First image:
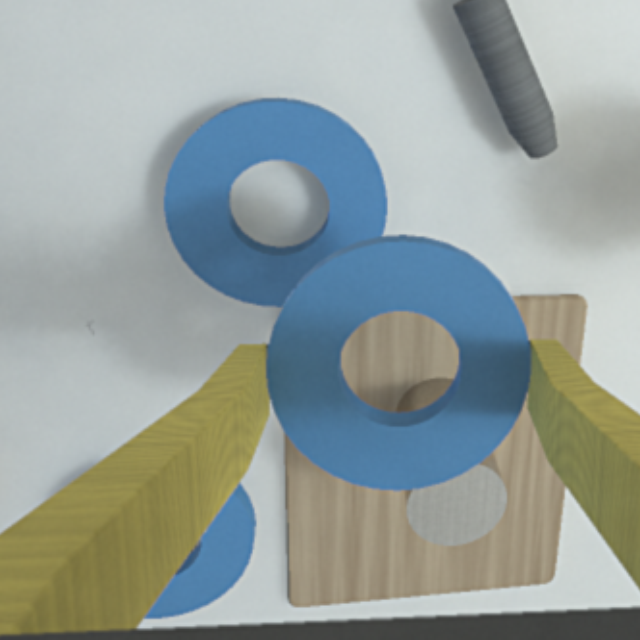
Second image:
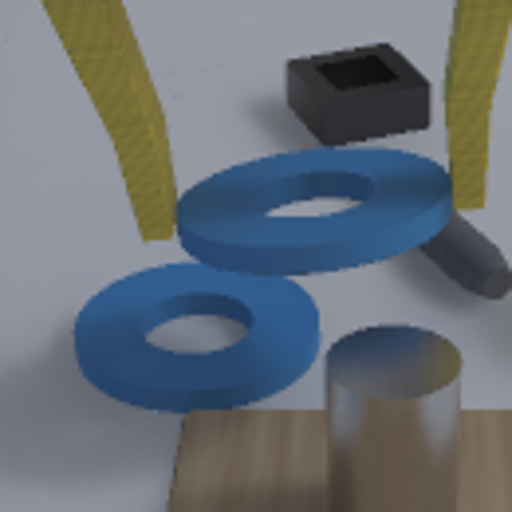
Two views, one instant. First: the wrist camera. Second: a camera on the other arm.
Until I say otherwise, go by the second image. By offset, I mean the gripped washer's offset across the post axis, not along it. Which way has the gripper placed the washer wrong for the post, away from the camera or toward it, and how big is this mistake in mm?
Away from the camera, 36 mm.
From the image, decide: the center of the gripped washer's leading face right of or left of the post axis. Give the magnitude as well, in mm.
Left, 12 mm
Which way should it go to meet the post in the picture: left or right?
Right
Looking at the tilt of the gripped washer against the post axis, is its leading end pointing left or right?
Right
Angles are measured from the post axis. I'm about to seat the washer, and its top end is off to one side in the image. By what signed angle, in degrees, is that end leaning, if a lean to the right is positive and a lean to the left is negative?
-5°
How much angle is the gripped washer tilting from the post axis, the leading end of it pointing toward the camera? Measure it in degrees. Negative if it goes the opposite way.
8
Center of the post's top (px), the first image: [457, 504]
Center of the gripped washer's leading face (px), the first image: [400, 357]
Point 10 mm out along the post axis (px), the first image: [466, 545]
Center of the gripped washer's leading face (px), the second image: [315, 221]
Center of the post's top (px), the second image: [392, 361]
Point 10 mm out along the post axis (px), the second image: [393, 302]
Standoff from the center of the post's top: 4 mm
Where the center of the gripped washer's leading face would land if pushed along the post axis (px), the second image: [315, 241]
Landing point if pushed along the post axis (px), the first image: [398, 347]
